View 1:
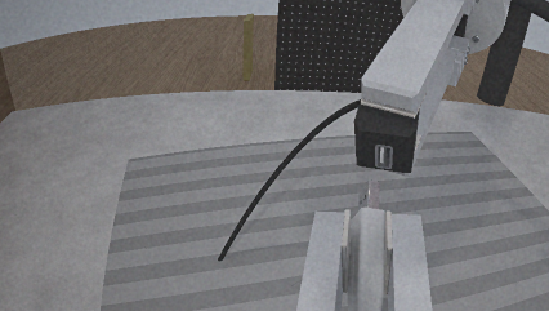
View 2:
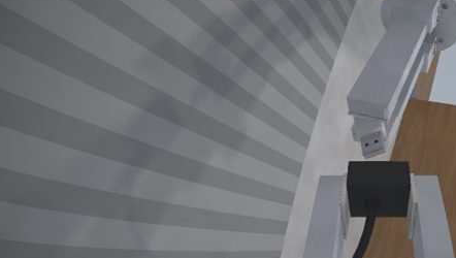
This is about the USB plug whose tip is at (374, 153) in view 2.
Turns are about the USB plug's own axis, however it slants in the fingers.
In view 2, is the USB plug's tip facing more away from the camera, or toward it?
toward
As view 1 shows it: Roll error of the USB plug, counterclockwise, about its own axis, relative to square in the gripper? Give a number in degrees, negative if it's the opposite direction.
-19
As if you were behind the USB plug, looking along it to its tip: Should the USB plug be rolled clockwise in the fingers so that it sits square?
no
